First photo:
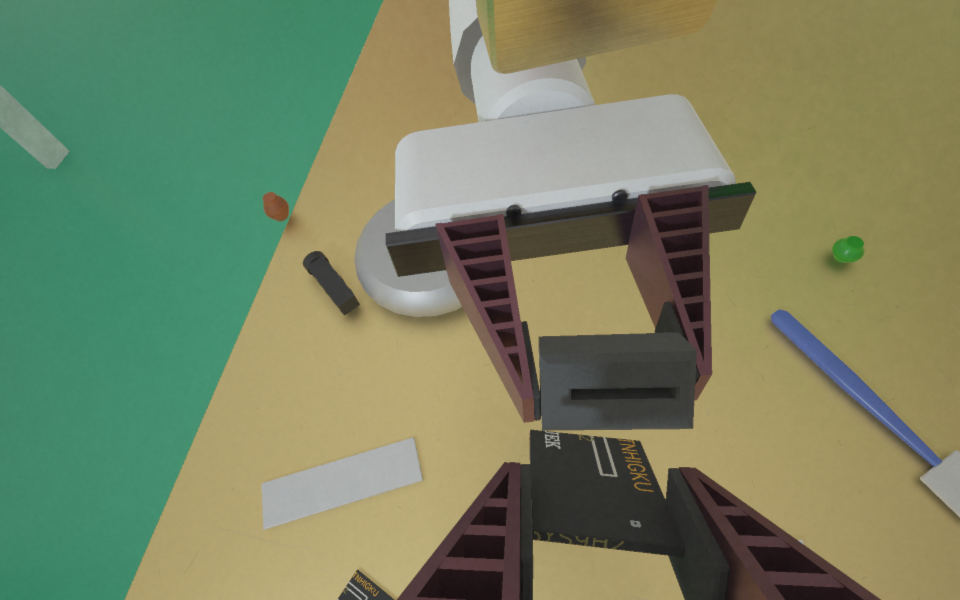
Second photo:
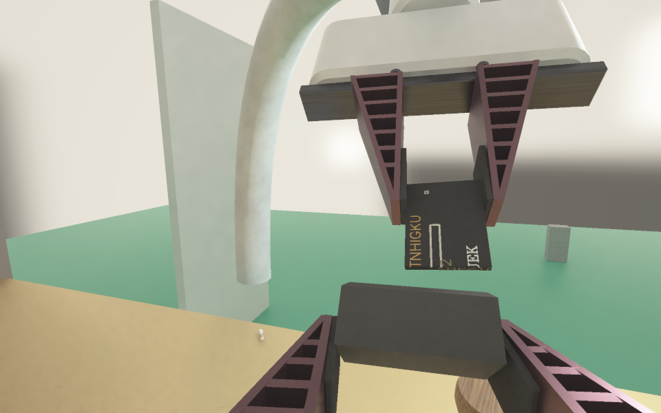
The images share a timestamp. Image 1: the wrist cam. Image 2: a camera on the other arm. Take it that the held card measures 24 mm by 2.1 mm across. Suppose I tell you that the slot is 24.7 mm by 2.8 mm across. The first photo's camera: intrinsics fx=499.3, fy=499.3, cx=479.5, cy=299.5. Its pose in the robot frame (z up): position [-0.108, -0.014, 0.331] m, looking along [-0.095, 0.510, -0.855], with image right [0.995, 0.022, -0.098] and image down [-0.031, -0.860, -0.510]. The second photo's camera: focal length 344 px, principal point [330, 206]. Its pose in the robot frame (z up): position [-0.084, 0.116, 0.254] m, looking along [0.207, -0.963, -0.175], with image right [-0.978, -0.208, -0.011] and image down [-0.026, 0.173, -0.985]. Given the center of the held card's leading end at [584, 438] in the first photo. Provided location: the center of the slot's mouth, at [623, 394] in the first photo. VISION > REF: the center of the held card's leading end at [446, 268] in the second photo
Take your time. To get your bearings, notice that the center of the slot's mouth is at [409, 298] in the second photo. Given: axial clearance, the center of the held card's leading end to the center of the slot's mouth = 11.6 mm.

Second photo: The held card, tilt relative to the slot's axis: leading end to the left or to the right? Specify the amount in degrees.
0°

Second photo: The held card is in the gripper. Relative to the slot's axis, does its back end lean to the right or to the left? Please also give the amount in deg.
0°

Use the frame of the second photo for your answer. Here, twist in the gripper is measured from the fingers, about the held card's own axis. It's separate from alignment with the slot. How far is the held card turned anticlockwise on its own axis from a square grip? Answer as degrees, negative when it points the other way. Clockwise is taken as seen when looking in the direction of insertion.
-5

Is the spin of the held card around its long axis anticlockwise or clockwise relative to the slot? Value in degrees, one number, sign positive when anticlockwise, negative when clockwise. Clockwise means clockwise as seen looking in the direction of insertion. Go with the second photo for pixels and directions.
-7

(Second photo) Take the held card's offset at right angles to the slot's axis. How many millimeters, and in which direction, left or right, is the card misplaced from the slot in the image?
10.2 mm, right

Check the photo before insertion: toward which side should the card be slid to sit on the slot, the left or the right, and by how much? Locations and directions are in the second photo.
The left, 10.2 mm

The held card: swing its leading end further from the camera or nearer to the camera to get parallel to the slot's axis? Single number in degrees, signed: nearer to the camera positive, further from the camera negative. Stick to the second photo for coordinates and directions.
-1

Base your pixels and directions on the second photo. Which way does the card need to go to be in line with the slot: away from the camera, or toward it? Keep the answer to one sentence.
It needs to go toward the camera.

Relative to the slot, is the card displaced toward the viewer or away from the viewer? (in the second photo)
Away from the viewer
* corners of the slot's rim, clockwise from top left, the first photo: [570, 390], [677, 388], [676, 399], [571, 401]
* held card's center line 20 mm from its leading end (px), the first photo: [597, 496]
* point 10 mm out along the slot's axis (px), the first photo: [632, 414]
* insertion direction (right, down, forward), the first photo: [0.09, -0.24, 0.97]
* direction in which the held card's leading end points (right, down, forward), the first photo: [0.08, -0.25, 0.96]
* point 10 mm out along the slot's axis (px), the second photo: [409, 263]
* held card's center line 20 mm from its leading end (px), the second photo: [443, 212]
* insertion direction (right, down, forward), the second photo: [-0.14, 0.82, -0.55]
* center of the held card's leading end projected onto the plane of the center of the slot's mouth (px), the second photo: [448, 307]
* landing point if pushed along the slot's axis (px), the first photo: [578, 414]

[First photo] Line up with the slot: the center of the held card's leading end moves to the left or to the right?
right
